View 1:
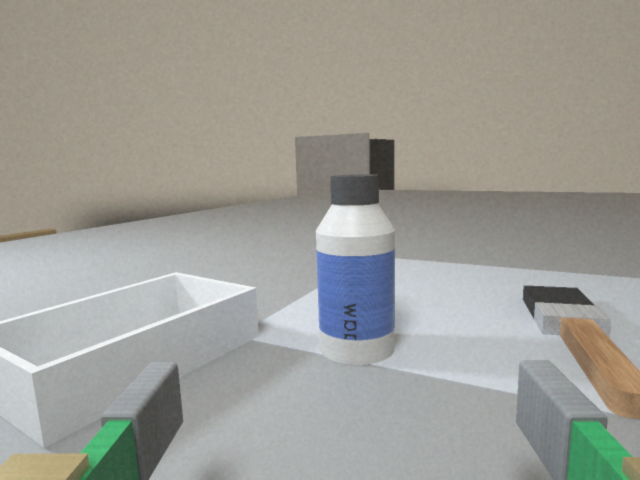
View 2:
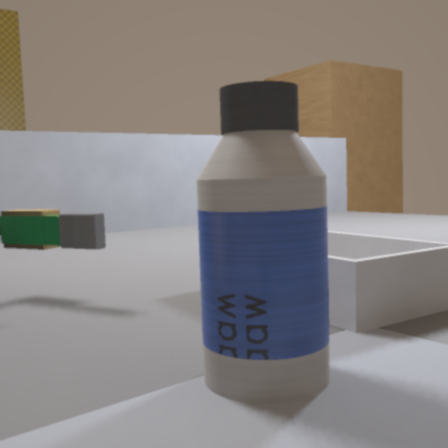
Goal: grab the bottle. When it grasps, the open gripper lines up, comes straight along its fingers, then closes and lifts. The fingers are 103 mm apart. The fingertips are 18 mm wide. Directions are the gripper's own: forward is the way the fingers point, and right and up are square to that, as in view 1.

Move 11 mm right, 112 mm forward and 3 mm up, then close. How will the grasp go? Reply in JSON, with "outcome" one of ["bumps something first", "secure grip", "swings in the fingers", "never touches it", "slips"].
{"outcome": "slips"}
